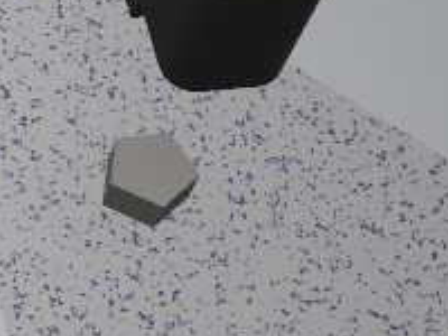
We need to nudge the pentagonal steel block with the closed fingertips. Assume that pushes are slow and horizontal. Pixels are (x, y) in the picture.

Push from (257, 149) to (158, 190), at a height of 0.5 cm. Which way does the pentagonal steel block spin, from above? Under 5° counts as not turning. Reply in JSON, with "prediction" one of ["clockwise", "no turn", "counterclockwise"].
{"prediction": "clockwise"}
